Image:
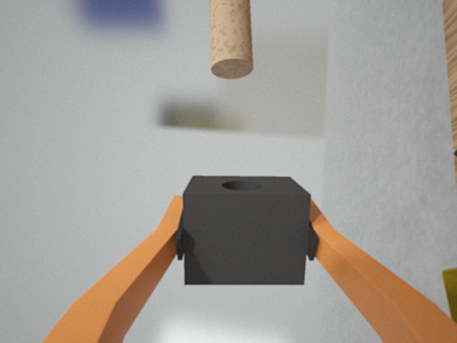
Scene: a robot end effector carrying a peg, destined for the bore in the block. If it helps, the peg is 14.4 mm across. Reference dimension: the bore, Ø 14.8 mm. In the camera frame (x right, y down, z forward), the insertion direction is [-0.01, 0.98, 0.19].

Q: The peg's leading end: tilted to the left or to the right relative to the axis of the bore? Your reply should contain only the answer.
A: Right

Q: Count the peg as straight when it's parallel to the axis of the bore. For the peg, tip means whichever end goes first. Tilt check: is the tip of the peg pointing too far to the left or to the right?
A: right

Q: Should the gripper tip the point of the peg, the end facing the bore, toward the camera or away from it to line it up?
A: Away from it
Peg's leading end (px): (232, 69)
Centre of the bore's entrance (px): (241, 185)
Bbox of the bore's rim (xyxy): [221, 180, 261, 190]
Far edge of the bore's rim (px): (241, 180)
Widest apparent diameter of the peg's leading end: 42 px
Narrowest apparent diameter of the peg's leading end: 20 px
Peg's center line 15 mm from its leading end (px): (230, 28)
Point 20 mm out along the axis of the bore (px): (242, 130)
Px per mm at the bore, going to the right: 2.7

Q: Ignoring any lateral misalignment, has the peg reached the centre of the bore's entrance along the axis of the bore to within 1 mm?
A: No
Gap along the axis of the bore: 41 mm
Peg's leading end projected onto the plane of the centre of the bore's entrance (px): (230, 185)
